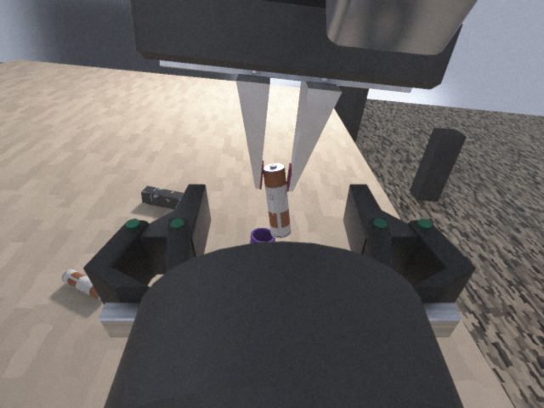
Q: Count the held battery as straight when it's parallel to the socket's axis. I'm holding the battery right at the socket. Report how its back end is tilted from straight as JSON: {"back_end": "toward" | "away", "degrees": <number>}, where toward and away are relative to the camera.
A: {"back_end": "away", "degrees": 5}

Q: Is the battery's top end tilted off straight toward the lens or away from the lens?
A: Away from the lens, 5 degrees.

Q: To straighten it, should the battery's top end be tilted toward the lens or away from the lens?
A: Toward the lens, 5 degrees.

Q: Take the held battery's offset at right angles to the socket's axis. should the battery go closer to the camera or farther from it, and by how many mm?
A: farther from the camera, 10.2 mm

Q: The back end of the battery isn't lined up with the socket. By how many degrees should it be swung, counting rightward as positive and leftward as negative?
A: +12°

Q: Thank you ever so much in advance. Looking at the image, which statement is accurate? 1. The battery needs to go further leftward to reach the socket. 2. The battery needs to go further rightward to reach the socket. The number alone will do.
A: 1
